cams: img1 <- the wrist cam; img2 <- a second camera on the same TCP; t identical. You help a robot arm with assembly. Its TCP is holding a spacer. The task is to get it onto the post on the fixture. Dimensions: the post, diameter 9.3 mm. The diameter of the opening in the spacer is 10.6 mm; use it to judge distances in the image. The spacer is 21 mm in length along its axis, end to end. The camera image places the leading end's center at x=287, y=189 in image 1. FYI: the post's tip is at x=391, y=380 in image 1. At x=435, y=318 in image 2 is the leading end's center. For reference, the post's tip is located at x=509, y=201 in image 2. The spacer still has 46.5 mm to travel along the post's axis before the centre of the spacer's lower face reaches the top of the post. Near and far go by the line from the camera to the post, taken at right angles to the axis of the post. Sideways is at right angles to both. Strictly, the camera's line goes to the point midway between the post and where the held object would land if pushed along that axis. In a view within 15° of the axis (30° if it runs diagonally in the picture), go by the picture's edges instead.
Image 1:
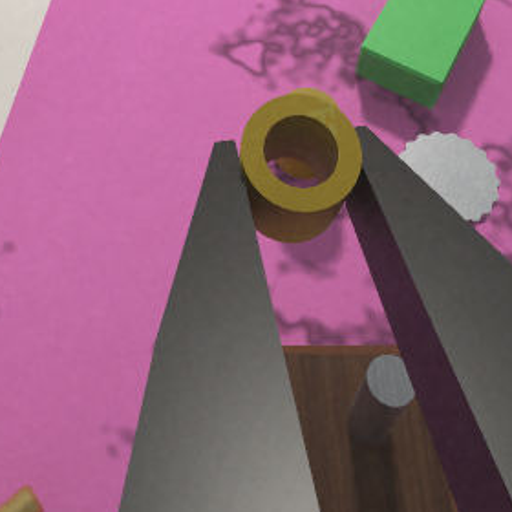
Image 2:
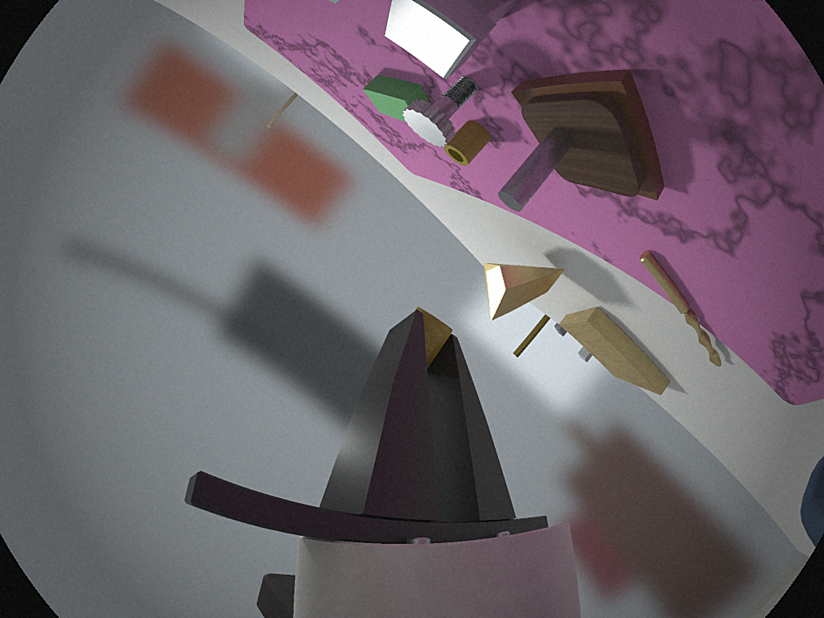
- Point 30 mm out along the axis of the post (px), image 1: x=419, y=329
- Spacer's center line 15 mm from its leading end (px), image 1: x=296, y=163
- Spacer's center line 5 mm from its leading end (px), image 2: x=428, y=328
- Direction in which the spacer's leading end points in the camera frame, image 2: [0.56, -0.83, 0.03]
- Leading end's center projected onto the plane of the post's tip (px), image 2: x=508, y=229
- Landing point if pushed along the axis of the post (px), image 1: x=274, y=290
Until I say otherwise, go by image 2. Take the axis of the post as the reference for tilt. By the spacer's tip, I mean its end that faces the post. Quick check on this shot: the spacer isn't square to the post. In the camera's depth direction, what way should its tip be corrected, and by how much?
Toward the camera, 9°
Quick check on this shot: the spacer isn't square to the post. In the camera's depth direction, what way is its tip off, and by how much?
Away from the camera, 9°
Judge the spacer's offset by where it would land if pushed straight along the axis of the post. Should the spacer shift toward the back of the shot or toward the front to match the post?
Toward the front
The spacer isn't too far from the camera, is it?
Yes, it is.
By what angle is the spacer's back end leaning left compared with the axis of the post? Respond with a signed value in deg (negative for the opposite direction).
-6
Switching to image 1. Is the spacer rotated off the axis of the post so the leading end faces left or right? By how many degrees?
5° left
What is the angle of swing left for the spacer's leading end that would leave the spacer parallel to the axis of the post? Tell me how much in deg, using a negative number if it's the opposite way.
-5
